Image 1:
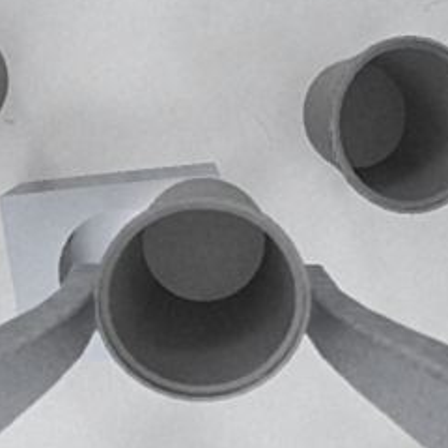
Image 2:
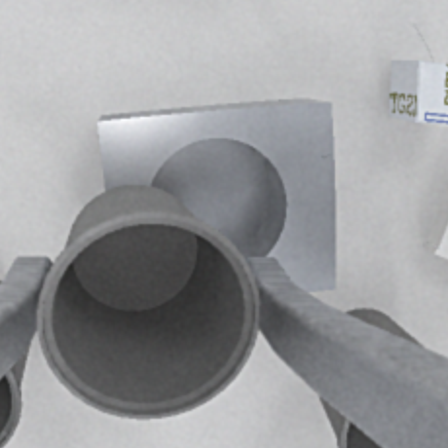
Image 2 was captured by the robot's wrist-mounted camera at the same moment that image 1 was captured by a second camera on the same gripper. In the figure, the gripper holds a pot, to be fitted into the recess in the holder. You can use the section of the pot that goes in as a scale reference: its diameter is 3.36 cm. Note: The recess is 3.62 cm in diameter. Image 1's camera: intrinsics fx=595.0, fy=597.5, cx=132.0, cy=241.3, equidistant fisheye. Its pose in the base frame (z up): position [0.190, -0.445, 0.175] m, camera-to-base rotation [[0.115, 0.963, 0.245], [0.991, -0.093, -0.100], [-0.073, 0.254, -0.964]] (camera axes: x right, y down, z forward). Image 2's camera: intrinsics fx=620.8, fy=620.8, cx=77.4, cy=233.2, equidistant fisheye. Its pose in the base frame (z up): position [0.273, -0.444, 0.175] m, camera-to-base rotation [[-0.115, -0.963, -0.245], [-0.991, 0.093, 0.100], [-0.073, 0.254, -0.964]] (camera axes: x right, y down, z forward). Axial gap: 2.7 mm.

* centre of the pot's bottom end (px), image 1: (203, 242)
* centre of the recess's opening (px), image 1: (124, 275)
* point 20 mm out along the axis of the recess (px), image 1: (117, 301)
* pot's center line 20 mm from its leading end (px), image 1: (203, 264)
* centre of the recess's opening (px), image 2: (217, 209)
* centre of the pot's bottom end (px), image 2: (134, 250)
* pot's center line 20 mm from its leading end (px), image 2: (140, 276)
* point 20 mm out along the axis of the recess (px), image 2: (230, 229)
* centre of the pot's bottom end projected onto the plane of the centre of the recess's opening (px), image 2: (134, 247)
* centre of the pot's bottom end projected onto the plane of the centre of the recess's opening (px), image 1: (203, 239)
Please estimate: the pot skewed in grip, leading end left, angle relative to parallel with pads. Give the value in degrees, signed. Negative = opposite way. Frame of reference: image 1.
-3
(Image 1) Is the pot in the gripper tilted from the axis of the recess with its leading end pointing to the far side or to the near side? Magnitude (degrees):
0°
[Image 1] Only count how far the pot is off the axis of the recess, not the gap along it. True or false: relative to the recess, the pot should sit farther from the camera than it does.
True
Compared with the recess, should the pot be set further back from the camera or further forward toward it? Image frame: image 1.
Further back
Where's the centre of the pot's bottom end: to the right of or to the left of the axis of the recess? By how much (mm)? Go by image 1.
right, 20.1 mm
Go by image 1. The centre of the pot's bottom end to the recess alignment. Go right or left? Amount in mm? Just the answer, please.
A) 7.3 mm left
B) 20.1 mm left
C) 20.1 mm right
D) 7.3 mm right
B
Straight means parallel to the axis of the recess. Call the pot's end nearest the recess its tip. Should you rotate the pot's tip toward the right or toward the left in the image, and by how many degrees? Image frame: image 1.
Toward the left, 3°
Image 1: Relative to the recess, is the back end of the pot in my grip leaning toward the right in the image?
No
